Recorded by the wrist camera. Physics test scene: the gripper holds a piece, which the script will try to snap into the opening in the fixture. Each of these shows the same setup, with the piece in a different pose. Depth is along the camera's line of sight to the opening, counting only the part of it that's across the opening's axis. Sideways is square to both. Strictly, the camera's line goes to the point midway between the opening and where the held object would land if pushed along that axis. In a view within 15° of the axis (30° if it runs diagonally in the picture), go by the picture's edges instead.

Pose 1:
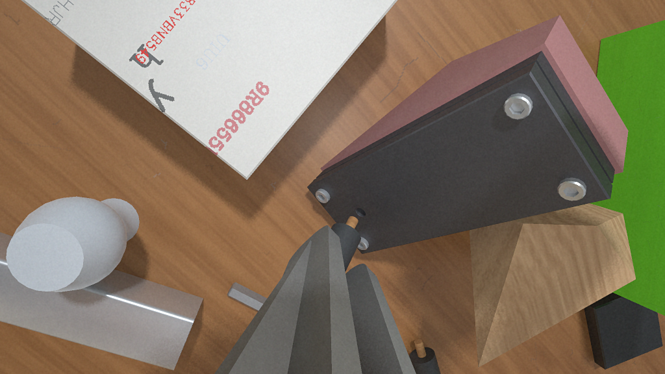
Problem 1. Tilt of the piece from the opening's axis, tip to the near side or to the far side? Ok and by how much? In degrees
near side, 2.8°

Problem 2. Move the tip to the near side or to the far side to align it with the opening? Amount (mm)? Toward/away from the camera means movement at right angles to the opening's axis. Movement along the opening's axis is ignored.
near side, 2 mm
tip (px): [353, 219]
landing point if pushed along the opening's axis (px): [357, 214]
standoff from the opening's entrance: 3 mm

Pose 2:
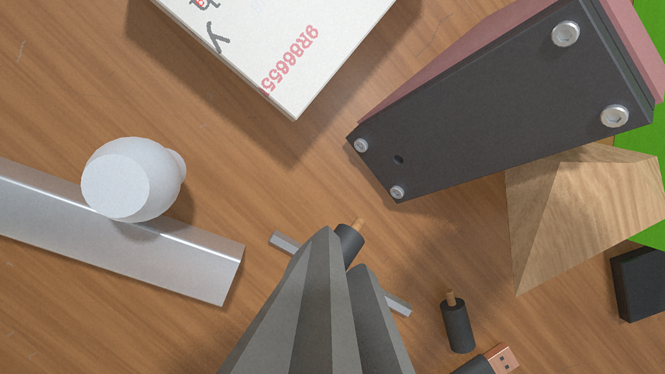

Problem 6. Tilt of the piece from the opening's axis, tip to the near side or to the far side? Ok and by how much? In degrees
near side, 9.9°

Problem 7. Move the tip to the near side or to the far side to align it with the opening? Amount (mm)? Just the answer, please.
near side, 8 mm
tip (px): [361, 220]
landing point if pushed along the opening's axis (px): [395, 176]
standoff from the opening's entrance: 26 mm
